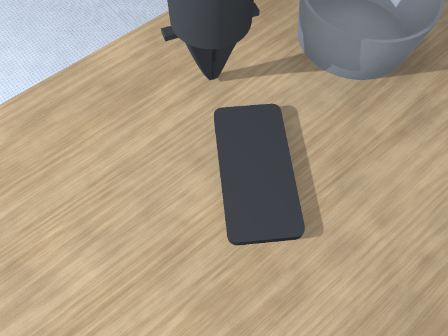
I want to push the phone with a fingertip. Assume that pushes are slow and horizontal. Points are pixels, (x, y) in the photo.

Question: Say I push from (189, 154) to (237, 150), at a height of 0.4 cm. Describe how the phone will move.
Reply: It slides, and turns clockwise by about 15° (seen from above).
